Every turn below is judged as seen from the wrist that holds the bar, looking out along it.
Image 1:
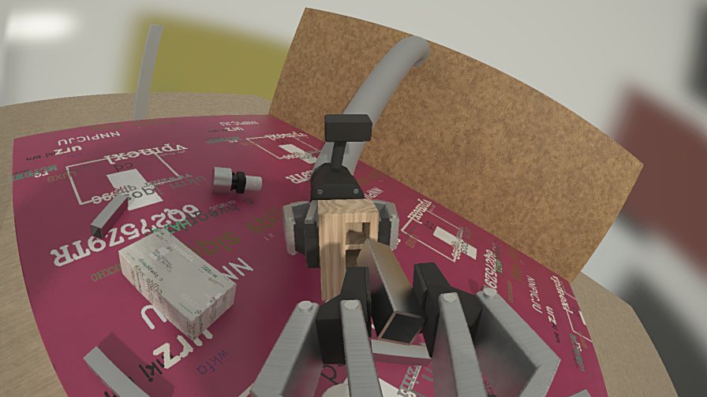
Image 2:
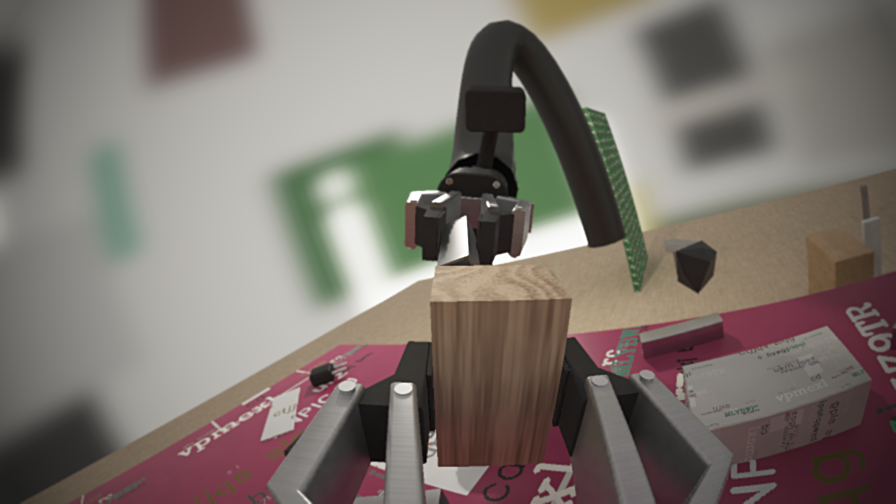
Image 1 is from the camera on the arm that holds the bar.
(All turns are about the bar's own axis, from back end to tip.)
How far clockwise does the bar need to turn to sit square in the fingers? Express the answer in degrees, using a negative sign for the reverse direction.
-26
